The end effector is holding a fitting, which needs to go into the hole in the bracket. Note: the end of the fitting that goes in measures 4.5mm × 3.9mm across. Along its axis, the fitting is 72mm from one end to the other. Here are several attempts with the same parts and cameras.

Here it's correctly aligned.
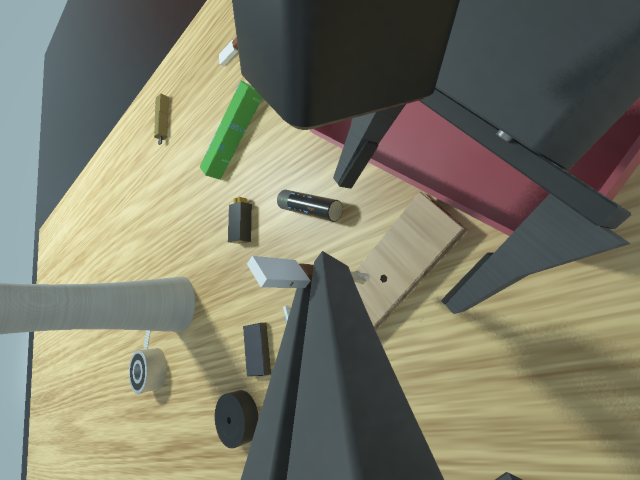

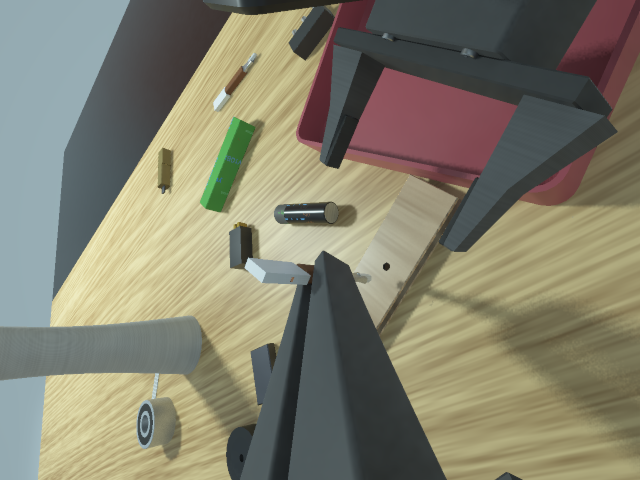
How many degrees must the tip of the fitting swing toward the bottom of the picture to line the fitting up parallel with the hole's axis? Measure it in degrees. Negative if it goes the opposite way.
+2
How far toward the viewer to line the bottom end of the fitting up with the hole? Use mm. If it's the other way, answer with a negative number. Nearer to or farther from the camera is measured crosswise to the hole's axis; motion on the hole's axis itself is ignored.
+2.6
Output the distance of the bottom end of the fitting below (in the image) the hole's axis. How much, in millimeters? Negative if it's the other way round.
+7.6
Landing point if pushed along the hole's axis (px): [380, 280]
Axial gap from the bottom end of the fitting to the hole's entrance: 10.6 mm

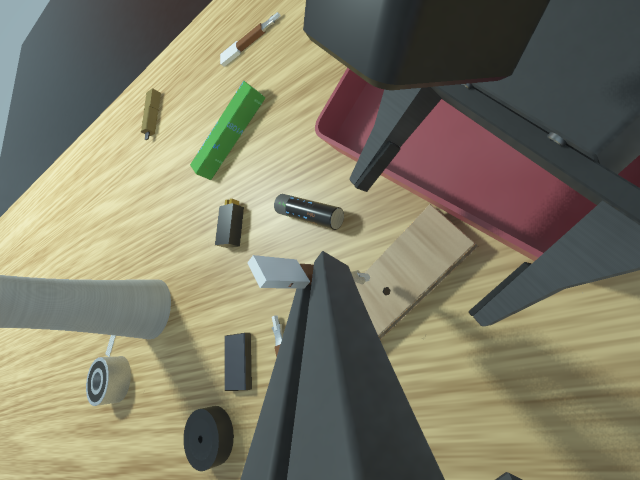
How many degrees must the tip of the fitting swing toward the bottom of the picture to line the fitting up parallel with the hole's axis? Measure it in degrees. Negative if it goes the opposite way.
+6
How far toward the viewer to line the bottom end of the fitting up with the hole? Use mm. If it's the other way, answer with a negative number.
+7.1
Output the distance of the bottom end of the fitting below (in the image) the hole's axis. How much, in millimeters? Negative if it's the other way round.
-4.6
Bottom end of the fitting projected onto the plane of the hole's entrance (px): [376, 280]
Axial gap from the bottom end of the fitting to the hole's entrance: 11.0 mm

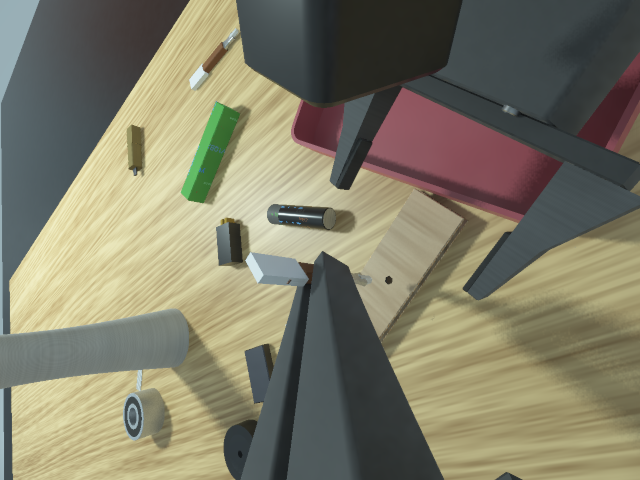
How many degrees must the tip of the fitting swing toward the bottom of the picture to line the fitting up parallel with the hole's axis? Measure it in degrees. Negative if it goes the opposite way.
-4
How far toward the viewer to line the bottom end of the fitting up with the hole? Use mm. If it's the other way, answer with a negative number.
+3.7
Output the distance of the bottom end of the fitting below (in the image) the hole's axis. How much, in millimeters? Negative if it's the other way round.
-0.2
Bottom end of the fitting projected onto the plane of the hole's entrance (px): [382, 279]
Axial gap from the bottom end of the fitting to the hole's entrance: 14.6 mm

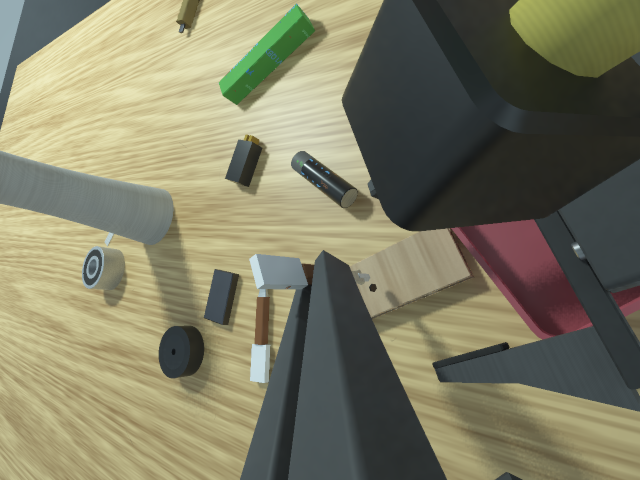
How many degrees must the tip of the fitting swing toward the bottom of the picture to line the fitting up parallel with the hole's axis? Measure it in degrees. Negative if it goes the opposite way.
+5
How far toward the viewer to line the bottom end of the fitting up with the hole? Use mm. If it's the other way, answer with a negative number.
-0.2
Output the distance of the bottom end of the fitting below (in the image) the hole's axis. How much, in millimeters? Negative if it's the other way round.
-4.7
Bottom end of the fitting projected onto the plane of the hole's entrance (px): [374, 279]
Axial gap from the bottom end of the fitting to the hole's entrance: 9.8 mm

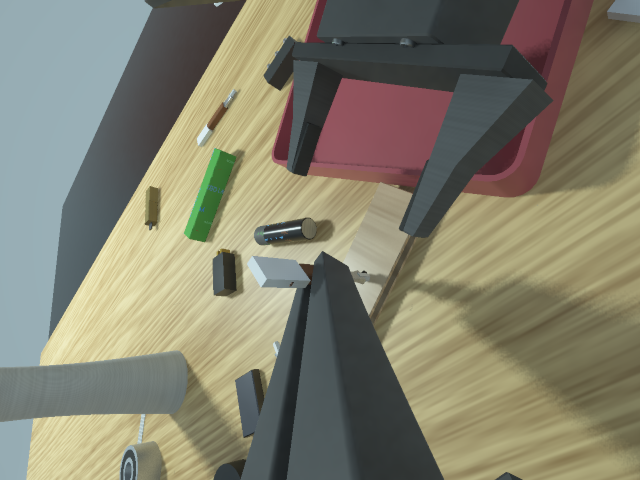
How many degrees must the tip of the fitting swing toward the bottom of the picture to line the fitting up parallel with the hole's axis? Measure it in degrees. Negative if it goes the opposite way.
+5
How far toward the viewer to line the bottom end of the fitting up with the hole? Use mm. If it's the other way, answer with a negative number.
-2.7
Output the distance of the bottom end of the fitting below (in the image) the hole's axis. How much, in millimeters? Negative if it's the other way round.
+1.1
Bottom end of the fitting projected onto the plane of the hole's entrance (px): [367, 277]
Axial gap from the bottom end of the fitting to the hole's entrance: 0.4 mm
